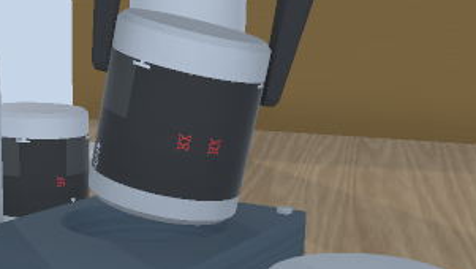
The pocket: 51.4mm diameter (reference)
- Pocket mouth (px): (147, 220)
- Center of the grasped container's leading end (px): (162, 201)
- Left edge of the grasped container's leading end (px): (94, 189)
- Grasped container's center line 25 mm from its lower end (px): (177, 122)
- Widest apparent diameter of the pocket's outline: 171 px
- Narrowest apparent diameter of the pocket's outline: 39 px
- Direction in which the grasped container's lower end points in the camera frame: [-0.24, 0.93, 0.26]
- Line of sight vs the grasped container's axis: 74°
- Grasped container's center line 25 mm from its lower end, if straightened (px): (163, 119)
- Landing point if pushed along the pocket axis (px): (161, 222)
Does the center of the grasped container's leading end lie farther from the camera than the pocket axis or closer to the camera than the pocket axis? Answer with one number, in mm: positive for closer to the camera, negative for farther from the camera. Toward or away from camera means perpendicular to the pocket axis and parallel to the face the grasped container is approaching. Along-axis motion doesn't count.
2
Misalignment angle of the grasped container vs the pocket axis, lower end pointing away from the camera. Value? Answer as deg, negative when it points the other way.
4
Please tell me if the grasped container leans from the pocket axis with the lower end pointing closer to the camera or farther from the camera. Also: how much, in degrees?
4° farther
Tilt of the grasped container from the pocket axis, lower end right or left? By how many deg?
10° left
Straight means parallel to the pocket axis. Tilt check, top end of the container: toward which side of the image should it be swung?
Left
